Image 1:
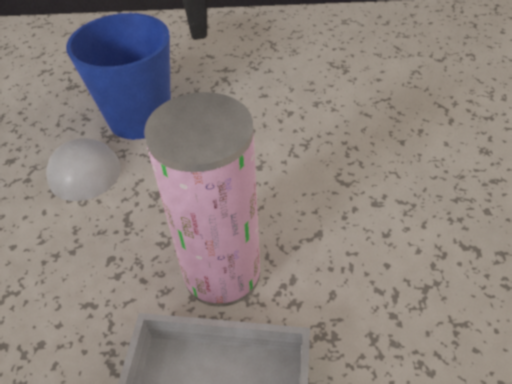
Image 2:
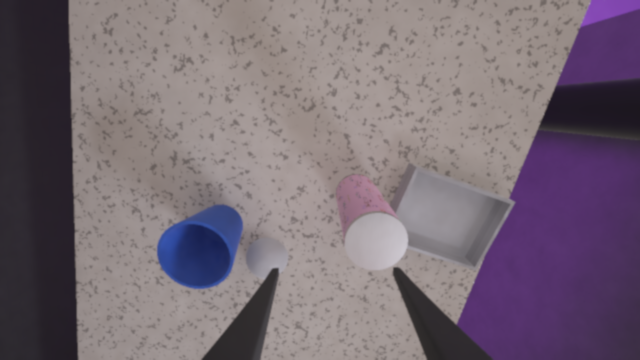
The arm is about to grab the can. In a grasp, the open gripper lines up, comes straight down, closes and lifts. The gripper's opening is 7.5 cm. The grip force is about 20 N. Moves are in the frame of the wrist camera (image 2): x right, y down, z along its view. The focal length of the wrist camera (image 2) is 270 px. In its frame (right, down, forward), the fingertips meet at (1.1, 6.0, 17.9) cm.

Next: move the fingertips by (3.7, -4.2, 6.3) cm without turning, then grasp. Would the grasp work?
No.
